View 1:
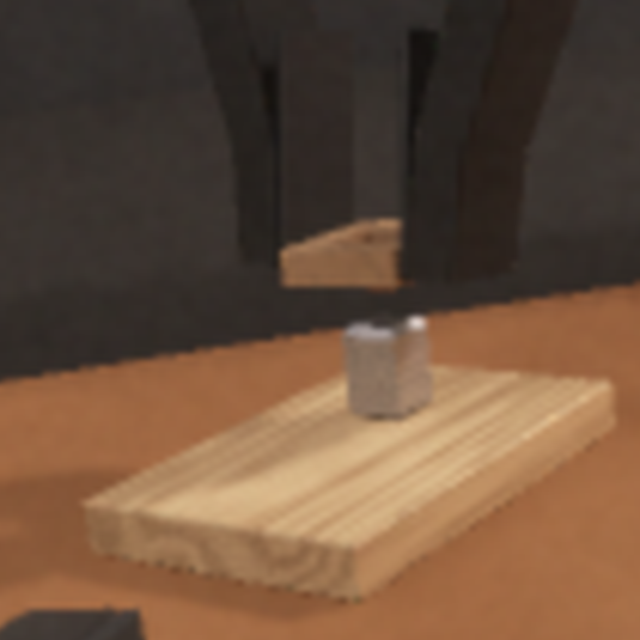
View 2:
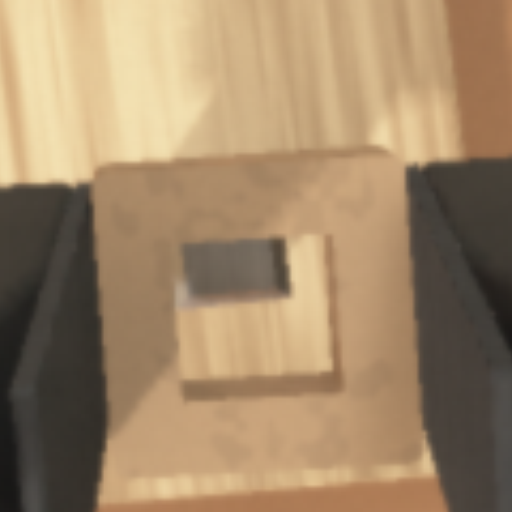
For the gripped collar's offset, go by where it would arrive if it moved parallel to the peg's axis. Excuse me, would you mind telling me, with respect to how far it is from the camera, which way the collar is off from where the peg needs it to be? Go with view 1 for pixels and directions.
Too far from the camera

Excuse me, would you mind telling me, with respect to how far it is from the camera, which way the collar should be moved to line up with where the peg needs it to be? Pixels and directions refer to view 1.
Nearer the camera
